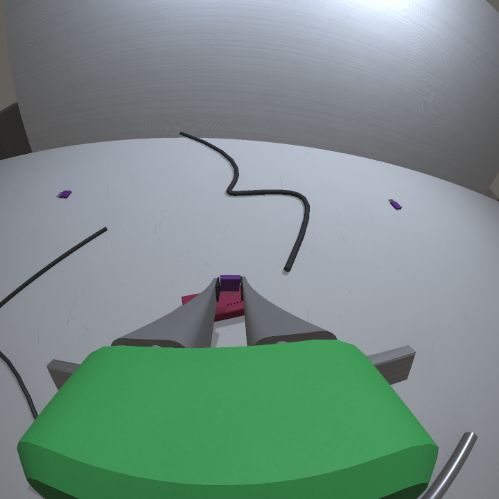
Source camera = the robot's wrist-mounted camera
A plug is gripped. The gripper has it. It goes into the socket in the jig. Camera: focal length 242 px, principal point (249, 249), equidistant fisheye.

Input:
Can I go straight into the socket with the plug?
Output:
Not yet. Twist the plug 13° counterclockwise, as seen from its top. Move the plug 4.6 mm right and 2.3 mm to the near side. Then guide it straight in.

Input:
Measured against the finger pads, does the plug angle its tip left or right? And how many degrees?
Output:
6° left

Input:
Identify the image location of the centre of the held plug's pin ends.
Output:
(229, 294)

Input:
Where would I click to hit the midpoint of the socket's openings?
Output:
(234, 303)

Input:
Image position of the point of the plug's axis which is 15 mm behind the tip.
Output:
(229, 283)

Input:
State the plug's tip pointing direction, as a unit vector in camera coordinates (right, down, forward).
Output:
[-0.10, 0.66, 0.75]

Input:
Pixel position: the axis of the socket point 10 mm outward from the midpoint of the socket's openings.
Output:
(235, 296)

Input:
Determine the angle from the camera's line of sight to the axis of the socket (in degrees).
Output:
28

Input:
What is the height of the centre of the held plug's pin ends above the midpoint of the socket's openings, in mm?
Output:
8.8

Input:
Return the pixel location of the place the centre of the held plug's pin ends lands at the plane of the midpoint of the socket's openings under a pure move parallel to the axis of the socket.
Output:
(228, 300)
